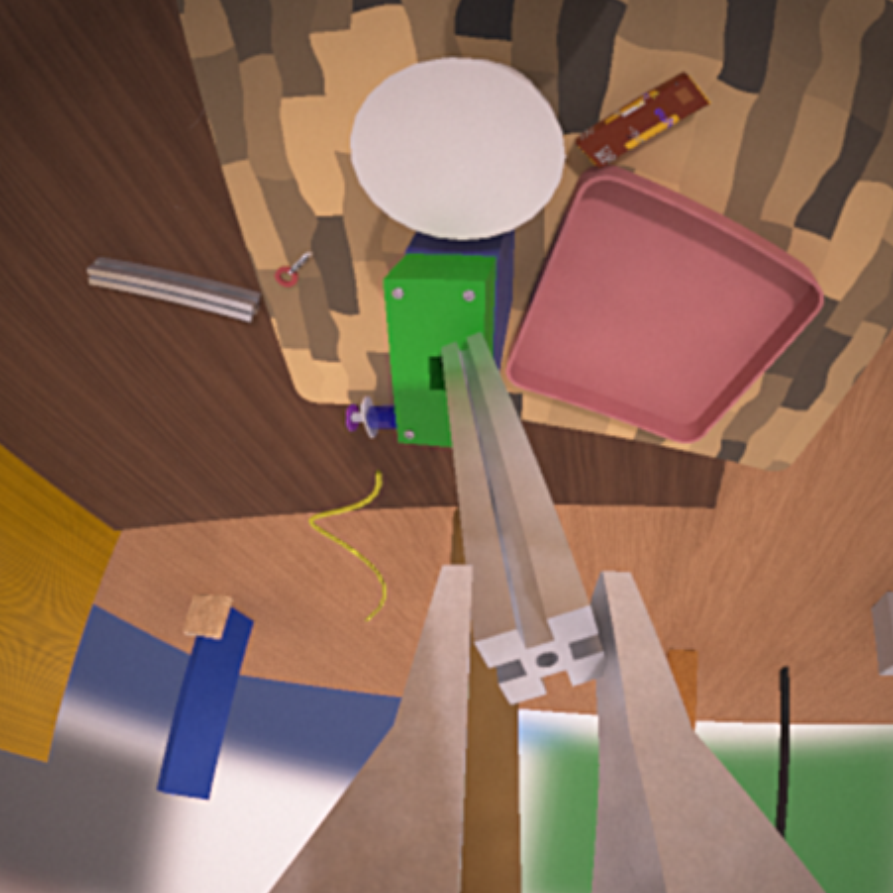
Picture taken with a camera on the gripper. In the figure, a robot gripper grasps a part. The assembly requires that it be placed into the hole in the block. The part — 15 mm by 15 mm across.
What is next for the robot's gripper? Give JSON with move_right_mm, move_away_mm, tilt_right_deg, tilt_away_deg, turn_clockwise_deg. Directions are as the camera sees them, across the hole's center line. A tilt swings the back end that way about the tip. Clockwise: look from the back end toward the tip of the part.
{"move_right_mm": -4.9, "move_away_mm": 15.3, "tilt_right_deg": -9, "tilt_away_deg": 15, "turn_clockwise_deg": 22}
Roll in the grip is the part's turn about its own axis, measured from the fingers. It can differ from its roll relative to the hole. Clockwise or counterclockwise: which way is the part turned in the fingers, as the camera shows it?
counterclockwise
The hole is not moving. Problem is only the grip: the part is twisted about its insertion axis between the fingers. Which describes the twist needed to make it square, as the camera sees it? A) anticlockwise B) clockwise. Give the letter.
B
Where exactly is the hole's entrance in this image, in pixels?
(448, 374)
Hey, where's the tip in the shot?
(469, 357)
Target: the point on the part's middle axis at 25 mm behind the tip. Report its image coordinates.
(475, 378)
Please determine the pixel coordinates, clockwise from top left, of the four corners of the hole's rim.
(428, 355), (468, 358), (468, 392), (429, 389)
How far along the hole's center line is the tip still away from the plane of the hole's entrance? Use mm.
9.6 mm
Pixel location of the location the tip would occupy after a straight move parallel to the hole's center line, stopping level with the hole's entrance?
(473, 346)
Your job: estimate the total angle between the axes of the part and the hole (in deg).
17.3
